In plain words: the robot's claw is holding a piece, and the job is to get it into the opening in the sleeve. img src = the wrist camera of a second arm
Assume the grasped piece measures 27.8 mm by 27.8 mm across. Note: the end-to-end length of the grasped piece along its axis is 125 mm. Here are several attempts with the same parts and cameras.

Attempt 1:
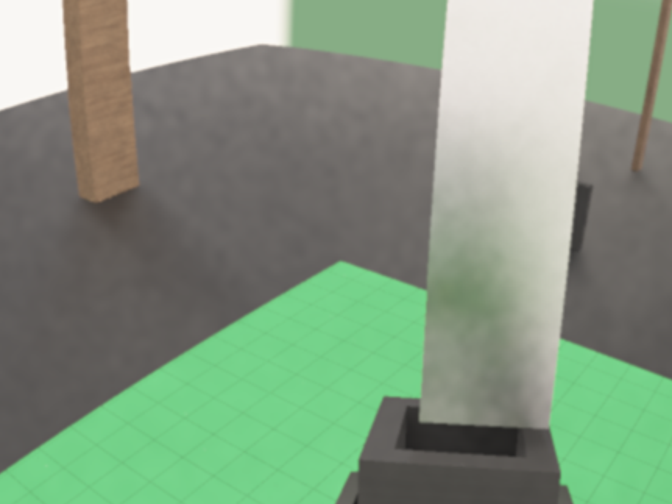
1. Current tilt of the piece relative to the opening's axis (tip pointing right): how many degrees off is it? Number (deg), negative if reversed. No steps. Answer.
-1

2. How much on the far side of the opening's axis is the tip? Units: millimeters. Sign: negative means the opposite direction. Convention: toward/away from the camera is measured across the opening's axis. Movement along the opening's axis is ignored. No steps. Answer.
4
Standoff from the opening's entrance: 6 mm

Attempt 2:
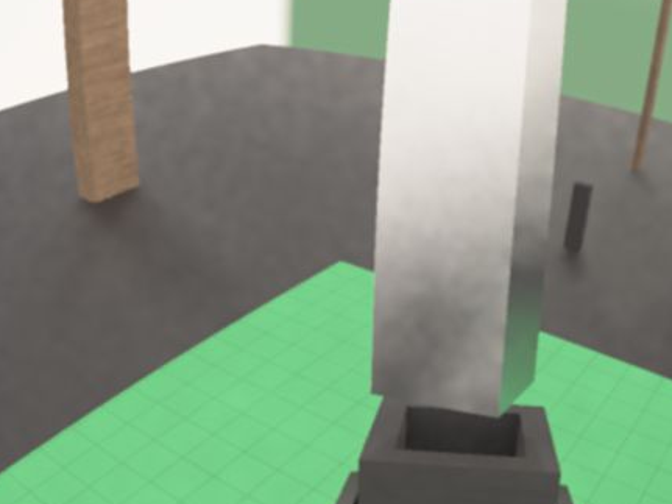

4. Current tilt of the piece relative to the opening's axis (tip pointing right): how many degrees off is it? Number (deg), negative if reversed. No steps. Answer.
0

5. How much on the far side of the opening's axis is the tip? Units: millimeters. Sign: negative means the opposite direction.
-4
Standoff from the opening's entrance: 11 mm

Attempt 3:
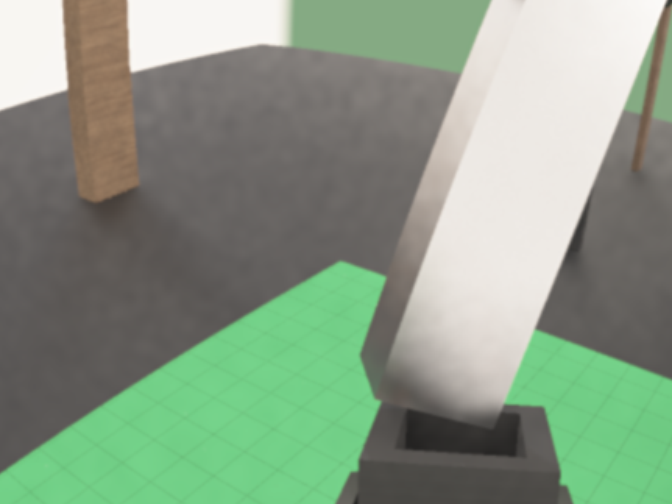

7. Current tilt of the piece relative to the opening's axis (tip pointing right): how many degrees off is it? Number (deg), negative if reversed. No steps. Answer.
-17

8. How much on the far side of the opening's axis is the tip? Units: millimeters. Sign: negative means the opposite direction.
5
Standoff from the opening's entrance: 7 mm

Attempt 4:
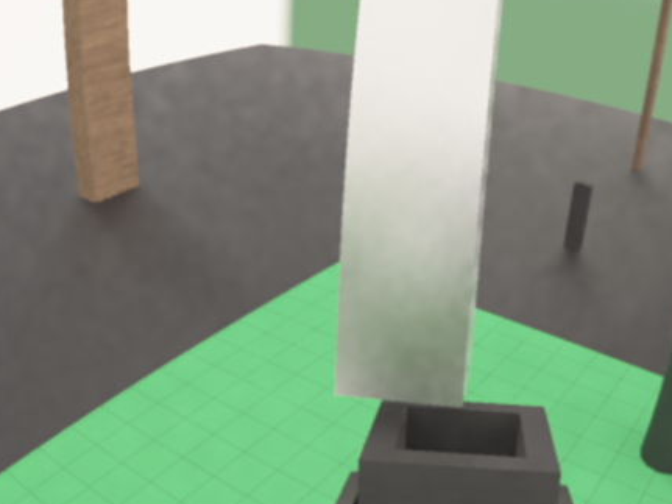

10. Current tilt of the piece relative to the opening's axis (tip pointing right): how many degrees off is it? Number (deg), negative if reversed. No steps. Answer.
-1

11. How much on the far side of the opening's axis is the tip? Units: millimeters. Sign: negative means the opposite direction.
7
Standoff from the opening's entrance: 8 mm

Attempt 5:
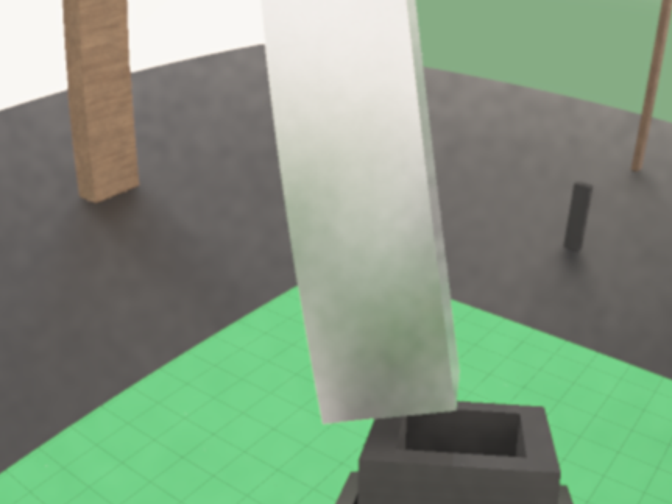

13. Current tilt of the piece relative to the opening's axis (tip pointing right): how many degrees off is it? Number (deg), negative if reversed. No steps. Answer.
10

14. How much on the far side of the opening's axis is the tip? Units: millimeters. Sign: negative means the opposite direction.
-2
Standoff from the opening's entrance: 8 mm

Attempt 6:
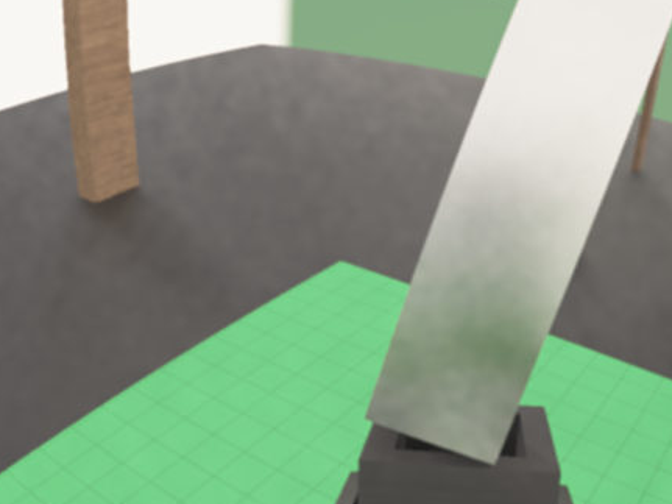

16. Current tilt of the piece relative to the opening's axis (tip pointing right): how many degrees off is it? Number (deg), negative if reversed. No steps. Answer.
-17

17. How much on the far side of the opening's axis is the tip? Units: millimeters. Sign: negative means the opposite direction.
-6
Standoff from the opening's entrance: 4 mm
